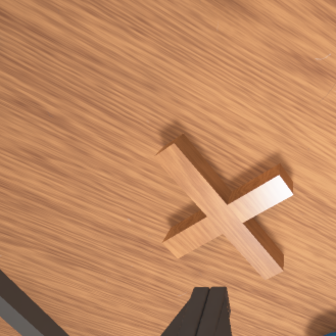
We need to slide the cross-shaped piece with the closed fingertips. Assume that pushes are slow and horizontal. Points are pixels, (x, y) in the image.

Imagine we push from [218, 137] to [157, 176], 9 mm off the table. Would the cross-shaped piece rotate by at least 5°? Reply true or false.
true
